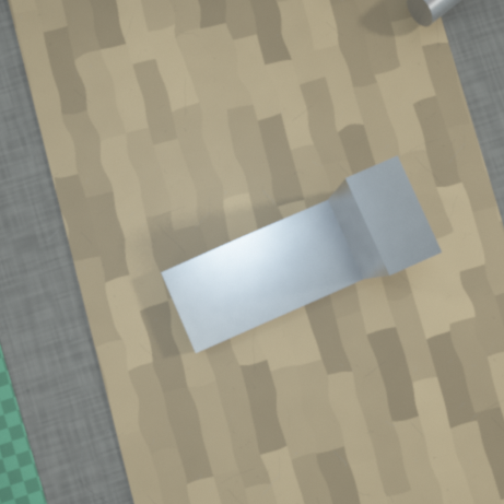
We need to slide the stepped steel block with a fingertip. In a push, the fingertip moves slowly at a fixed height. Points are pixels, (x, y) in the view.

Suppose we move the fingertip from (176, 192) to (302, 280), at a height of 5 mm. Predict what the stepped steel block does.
It slides, and turns counterclockwise by about 40° (seen from above).
